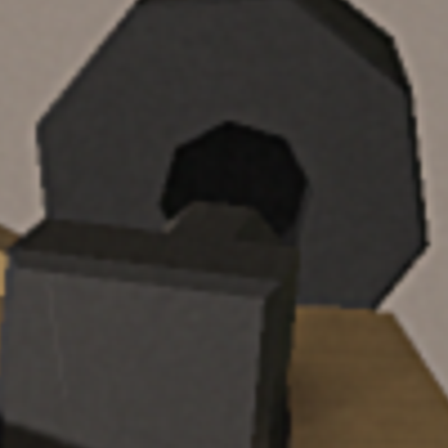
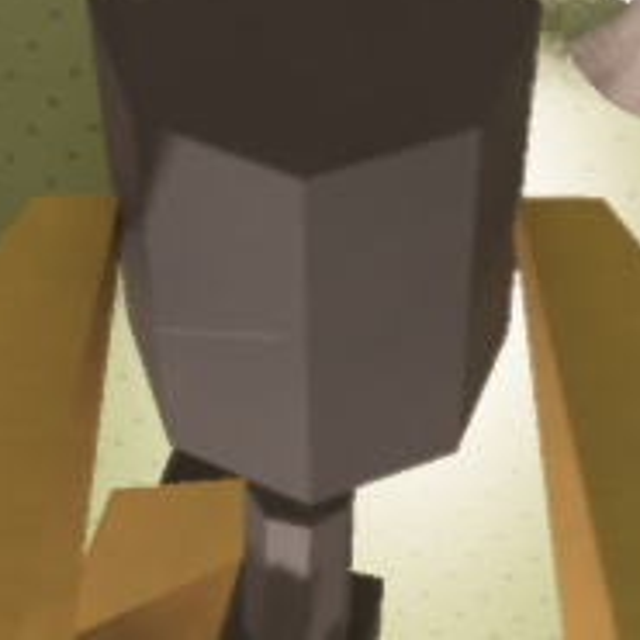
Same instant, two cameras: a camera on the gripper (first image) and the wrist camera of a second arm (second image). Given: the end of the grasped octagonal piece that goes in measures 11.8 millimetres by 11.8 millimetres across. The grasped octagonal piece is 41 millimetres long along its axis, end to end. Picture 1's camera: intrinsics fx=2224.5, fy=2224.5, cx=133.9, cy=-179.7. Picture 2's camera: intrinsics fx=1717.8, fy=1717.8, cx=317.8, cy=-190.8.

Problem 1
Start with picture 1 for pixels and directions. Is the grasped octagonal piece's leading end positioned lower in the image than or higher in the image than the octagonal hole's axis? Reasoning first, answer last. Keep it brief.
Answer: Tip at (219, 275), octagonal hole at (236, 197)
Gap along the axis ≈ 28.2 mm
Pushed straight in, it lands at (231, 211)
Its miss has a component of 13.8 px down in the image
Scale that way ≈ 10.63 px/mm
Offset = 13.8 / 10.63 = 1.3 mm
Final answer: lower
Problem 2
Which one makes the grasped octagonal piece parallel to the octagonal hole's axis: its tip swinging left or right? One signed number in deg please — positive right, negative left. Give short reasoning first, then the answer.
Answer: Tip at (219, 275)
30 mm back along its center line: (157, 366)
If it were straight, that would be at (202, 369)
The difference has a component of 45.8 px left
At about 14.7 px/mm, that's 45.8 / 14.7 = 3.1 mm
Its back end leans asin(3.1 / 30) = 6° that way, so its tip points right
Final answer: -6
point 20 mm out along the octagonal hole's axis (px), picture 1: (228, 239)
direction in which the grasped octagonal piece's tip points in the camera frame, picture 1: [0.18, -0.01, 0.98]
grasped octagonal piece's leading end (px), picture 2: (300, 475)
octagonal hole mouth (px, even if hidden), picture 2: (310, 323)
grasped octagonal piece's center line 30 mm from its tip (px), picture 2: (297, 632)
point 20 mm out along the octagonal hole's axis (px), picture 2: (312, 433)
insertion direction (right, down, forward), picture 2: [-0.01, -0.79, -0.62]
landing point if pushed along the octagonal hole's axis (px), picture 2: (296, 323)
